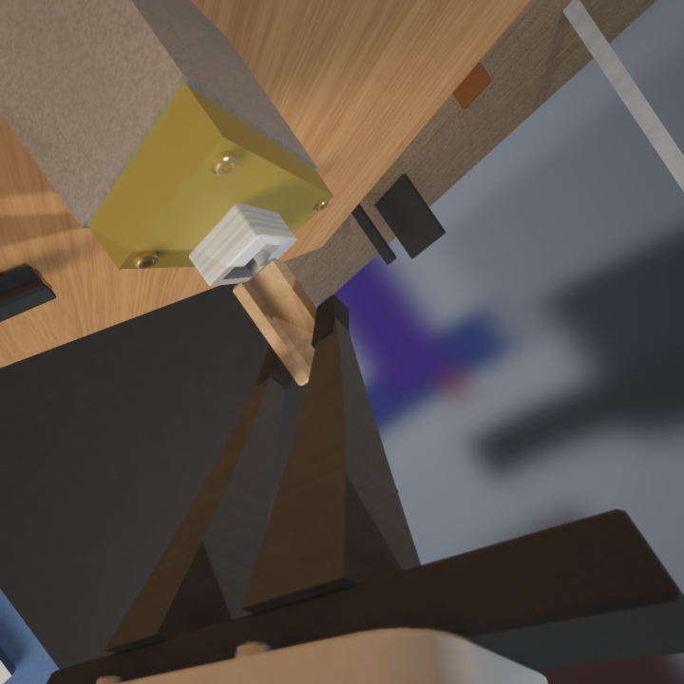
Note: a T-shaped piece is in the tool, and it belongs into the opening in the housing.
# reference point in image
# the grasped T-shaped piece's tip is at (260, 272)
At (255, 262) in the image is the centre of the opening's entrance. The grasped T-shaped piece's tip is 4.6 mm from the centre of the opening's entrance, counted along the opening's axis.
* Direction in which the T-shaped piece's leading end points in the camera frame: [-0.57, -0.82, -0.02]
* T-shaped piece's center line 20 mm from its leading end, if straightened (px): (291, 317)
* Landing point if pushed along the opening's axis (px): (253, 262)
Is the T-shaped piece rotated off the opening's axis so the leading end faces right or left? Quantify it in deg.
0°
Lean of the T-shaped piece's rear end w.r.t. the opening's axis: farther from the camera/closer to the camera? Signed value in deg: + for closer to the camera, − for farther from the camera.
0
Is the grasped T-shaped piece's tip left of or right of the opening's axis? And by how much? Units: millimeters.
1 mm left
